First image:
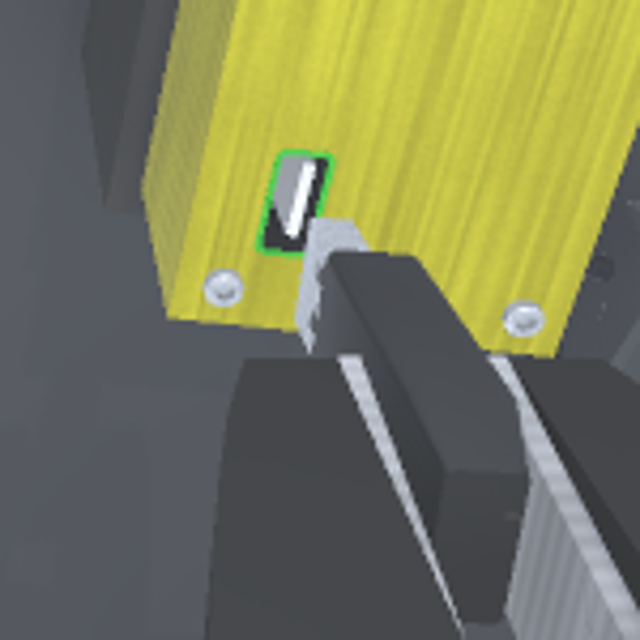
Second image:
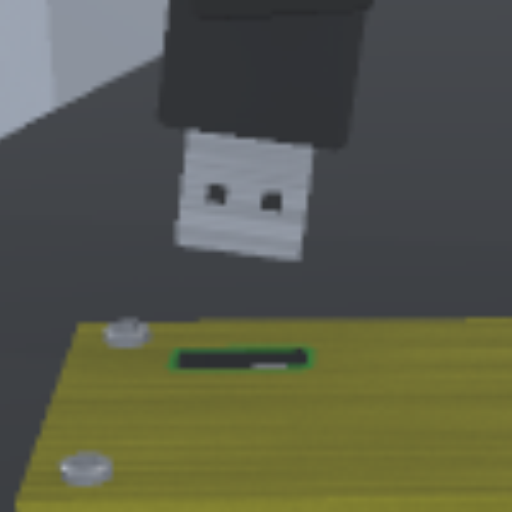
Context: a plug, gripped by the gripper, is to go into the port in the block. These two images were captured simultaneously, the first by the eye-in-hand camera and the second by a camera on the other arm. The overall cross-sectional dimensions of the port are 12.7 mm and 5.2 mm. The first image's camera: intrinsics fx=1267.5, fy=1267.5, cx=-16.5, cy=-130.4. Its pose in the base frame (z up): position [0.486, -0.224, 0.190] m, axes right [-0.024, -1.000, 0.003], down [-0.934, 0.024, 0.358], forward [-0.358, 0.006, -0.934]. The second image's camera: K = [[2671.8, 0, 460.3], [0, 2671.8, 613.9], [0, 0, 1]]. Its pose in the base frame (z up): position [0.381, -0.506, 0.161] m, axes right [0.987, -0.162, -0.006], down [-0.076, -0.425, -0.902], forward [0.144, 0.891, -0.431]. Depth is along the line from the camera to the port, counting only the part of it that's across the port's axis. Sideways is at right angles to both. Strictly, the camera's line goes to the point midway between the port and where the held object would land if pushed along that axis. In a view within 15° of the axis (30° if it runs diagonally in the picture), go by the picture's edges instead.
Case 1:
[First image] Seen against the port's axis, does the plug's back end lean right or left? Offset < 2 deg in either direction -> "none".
right
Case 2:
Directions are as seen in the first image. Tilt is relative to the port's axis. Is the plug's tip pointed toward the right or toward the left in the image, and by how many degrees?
Toward the left, 4.4°
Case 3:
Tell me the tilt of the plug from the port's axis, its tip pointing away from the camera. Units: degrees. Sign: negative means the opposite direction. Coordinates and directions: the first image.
8.0
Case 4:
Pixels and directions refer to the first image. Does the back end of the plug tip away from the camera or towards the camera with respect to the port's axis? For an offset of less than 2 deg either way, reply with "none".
towards
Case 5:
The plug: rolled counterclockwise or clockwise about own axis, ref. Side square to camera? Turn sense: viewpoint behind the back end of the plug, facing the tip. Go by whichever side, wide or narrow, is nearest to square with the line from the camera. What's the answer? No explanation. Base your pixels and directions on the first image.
clockwise
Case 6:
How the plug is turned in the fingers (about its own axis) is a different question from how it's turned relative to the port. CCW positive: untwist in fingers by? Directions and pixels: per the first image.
+5.1°
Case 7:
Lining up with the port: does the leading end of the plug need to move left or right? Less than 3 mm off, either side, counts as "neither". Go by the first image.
neither
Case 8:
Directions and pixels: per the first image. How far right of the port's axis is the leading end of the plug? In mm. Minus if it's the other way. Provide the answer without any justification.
0.3
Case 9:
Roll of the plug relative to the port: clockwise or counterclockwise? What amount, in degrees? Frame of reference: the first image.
counterclockwise, 2.1 deg
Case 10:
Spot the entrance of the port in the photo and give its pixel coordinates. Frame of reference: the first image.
(294, 204)
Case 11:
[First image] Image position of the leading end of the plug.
(322, 270)
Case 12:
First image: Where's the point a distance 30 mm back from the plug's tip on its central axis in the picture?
(427, 462)
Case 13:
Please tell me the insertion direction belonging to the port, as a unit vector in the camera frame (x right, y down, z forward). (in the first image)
[0.00, -0.36, 0.93]
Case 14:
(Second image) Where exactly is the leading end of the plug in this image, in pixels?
(237, 247)
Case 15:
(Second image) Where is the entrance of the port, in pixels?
(241, 359)
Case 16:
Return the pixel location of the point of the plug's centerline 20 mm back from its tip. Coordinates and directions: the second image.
(262, 43)
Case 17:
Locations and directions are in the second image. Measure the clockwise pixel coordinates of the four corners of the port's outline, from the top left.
(179, 350), (307, 349), (305, 367), (174, 368)
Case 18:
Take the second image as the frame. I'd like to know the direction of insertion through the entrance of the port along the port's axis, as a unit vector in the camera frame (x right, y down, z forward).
[0.01, 0.90, 0.43]
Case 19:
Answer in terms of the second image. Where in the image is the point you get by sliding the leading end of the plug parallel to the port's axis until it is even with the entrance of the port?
(242, 359)
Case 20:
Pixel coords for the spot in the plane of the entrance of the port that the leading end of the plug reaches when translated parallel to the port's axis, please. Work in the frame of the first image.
(296, 203)
